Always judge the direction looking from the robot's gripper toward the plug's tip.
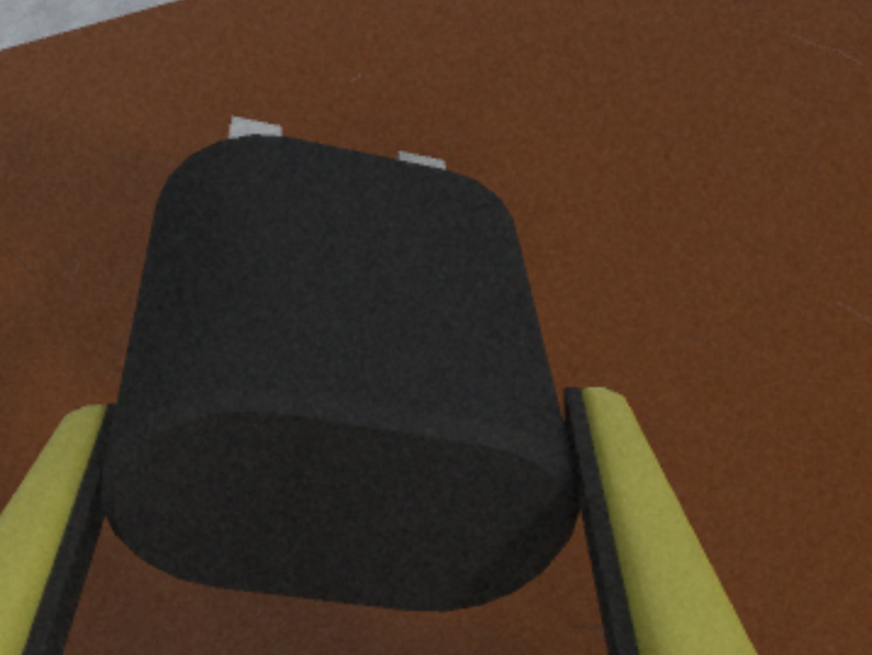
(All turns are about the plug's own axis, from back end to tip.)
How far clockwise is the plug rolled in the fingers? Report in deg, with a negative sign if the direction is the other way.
19.2
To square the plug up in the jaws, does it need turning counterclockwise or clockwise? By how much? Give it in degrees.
counterclockwise, 19.2°
